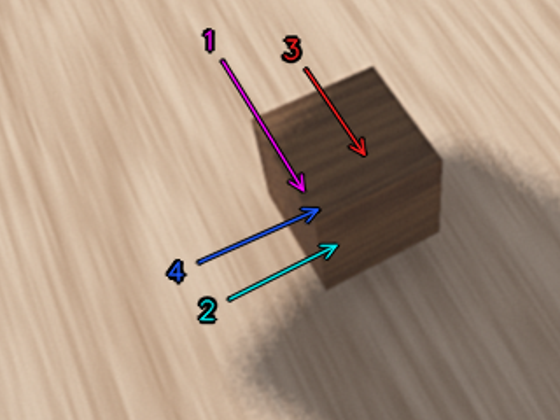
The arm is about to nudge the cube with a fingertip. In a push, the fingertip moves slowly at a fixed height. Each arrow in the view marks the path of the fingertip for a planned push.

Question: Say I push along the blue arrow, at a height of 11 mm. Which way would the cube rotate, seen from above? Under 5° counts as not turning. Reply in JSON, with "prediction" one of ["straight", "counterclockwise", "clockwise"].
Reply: {"prediction": "straight"}

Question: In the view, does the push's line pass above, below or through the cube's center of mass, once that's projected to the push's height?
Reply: Through it

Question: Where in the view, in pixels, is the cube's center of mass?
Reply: [349, 178]

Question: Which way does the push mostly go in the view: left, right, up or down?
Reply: right
